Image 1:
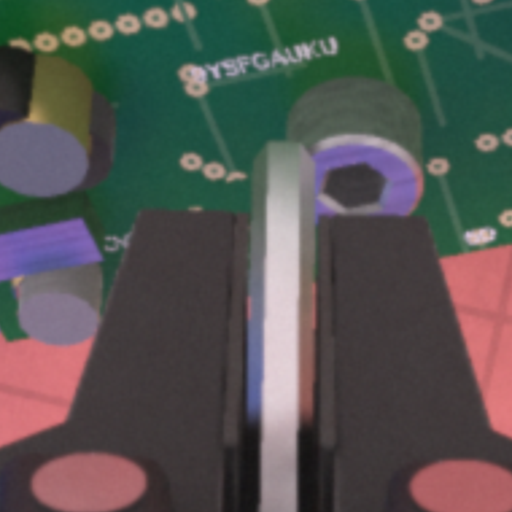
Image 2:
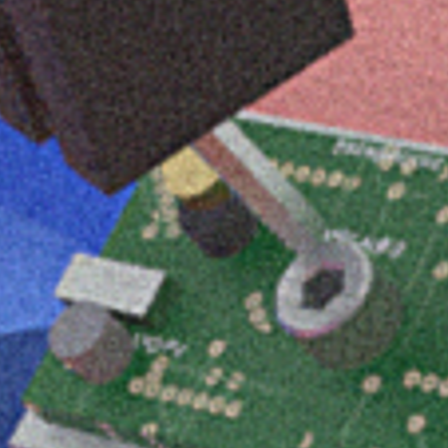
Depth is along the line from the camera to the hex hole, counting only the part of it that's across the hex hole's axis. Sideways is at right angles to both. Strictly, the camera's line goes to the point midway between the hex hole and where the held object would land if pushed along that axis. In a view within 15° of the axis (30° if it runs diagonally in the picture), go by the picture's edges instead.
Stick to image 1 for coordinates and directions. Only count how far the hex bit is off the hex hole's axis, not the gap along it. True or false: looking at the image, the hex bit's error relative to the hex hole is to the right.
False

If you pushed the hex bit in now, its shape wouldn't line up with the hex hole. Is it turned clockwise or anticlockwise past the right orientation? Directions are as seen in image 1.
It's turned clockwise past it.

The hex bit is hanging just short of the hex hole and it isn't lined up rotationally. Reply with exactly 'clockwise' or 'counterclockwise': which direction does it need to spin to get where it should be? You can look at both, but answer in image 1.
counterclockwise

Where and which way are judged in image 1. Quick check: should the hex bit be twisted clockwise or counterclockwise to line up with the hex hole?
counterclockwise

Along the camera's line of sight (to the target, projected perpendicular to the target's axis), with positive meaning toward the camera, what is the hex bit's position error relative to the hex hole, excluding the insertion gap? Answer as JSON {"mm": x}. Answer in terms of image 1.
{"mm": 2.7}

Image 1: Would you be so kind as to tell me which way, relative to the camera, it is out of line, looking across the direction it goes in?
Toward the camera
